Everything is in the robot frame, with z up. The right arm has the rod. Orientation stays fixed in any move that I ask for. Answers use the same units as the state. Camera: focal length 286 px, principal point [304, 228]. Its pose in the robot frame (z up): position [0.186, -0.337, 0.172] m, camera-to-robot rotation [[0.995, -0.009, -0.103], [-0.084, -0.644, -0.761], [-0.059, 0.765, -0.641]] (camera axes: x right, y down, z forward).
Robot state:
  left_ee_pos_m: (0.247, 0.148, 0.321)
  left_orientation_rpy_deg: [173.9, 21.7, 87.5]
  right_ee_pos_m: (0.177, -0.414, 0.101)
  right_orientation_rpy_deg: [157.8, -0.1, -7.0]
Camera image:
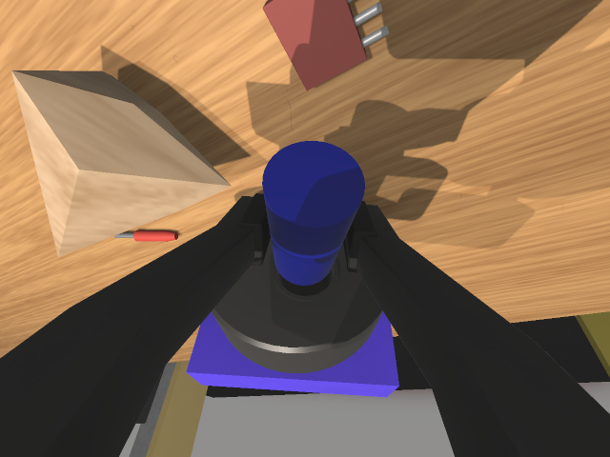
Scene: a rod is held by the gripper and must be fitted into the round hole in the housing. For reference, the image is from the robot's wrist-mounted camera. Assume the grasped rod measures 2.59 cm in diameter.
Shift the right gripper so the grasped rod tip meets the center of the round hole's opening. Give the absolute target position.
(0.177, -0.426, 0.101)
